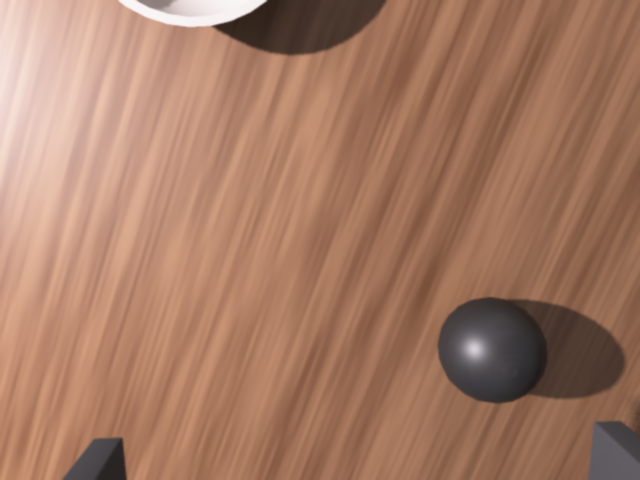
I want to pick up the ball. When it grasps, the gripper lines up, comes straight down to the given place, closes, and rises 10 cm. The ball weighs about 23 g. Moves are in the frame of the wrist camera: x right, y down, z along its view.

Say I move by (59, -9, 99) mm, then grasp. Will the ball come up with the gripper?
Yes.
